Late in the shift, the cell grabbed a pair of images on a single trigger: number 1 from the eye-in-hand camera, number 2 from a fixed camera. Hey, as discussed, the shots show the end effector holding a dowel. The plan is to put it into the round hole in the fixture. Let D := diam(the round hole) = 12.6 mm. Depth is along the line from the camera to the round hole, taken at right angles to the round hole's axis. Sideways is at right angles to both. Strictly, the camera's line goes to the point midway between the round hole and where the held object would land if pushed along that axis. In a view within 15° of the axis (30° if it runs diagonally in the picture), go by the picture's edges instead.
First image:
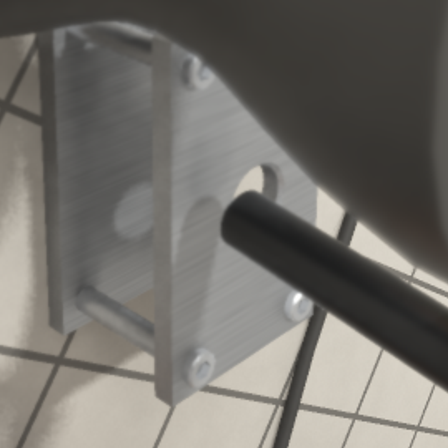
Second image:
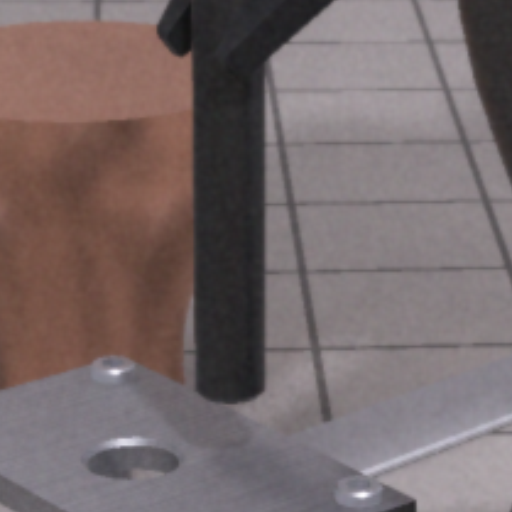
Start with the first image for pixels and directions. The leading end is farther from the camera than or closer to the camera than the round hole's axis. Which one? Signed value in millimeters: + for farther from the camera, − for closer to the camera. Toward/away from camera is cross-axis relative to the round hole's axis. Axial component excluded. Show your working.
The first image: leading end at [238, 215], round hole at [258, 200]
The second image: leading end at [230, 395], round hole at [132, 458]
Let g be the gap along the axis, d the offset away from the first image's camera, and s the offset downward in the first image
s ≈ 3.6 mm
In the first image it looks -1.9 mm out along the axis: 0.81 g + 0.59 d - 0.01 s = -1.9
In the second image it looks 13.6 mm across the axis (right is positive): -1.0 d + 0.03 s = 13.6
Solving: g = 7.5 mm, d = -13.5 mm
Answer: -13.5
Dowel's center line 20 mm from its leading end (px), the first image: [326, 271]
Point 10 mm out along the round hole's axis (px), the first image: [300, 219]
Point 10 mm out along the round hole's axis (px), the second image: [130, 390]
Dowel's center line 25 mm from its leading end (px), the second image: [229, 218]
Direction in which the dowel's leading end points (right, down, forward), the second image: [-0.03, 0.95, 0.32]
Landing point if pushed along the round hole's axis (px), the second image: [231, 445]
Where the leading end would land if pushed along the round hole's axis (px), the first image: [206, 199]
